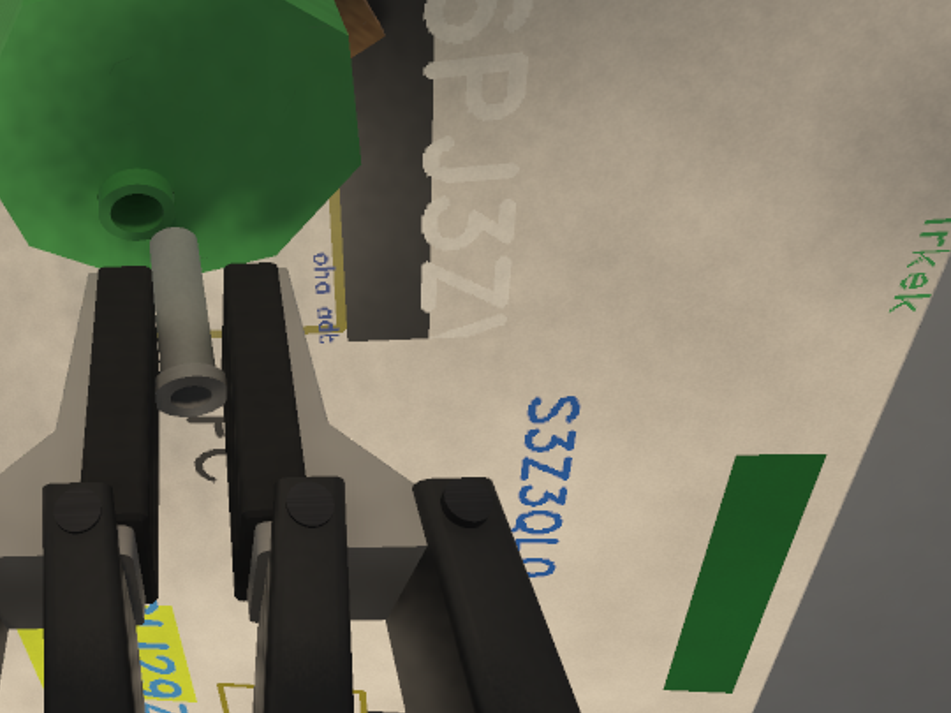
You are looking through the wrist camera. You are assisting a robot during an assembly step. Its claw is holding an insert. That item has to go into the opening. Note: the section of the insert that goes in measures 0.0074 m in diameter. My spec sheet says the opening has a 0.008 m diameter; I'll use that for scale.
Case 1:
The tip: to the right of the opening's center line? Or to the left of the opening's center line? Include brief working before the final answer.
Tip at (173, 244), opening at (137, 213)
Gap along the axis ≈ 1.7 mm
Pushed straight in, it lands at (172, 236)
Its miss has a component of 33.8 px to the right
Scale that way ≈ 6.55 px/mm
Offset = 33.8 / 6.55 = 5.2 mm
=> Right

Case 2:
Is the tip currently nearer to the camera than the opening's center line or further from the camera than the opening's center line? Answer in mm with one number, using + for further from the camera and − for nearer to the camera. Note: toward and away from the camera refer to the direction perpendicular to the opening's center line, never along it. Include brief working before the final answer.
Tip at (173, 244), opening at (137, 213)
Gap along the axis ≈ 1.7 mm
Pushed straight in, it lands at (172, 236)
Its miss has a component of 25.2 px further from the camera
Scale that way ≈ 4.71 px/mm
Offset = 25.2 / 4.71 = 5.4 mm
=> 5.4

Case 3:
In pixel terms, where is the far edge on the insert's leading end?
(174, 260)

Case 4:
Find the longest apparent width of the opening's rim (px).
53 px

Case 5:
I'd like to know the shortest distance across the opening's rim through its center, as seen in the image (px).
39 px

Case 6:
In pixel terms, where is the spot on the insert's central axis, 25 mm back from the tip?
(189, 380)

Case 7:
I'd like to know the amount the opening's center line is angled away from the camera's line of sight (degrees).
43°

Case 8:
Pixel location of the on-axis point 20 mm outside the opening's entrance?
(142, 317)

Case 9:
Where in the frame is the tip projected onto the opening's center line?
(137, 221)

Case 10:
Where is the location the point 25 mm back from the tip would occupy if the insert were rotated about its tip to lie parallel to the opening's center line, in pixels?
(186, 379)
